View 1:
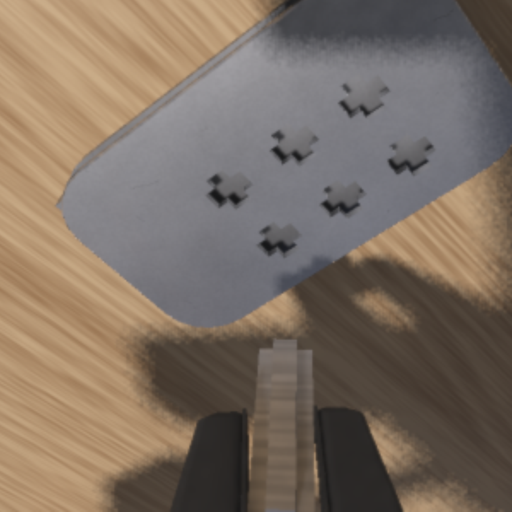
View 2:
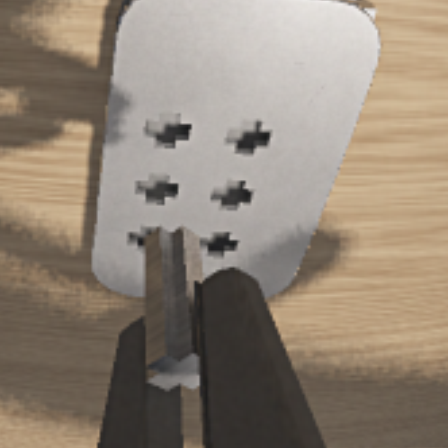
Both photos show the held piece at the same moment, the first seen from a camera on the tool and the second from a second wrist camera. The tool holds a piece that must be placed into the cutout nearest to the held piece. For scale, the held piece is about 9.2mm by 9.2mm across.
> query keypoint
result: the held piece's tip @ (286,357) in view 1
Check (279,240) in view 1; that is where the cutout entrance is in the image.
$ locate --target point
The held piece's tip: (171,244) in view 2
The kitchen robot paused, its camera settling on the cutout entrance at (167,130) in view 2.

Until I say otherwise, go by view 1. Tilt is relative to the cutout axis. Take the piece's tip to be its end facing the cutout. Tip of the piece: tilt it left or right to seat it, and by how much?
Left by 4°
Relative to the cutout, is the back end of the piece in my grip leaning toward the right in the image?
No
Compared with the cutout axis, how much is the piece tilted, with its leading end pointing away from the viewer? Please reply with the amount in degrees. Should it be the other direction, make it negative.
-3
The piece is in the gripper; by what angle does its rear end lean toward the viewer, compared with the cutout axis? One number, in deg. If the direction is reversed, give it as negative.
-3
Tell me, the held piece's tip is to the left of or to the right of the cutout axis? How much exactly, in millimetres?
left, 0.1 mm
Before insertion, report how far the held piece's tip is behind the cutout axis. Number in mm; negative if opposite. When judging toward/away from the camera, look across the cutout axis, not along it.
-0.2
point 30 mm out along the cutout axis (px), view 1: (285,347)
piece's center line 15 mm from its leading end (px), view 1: (283,440)
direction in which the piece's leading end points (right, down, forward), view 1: [0.05, -0.48, 0.87]
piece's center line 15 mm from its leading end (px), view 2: (175,309)
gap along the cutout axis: 32.2 mm
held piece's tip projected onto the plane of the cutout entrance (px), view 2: (168,130)
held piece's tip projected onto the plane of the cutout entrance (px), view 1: (278,239)
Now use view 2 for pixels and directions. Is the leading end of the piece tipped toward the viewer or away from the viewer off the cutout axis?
away
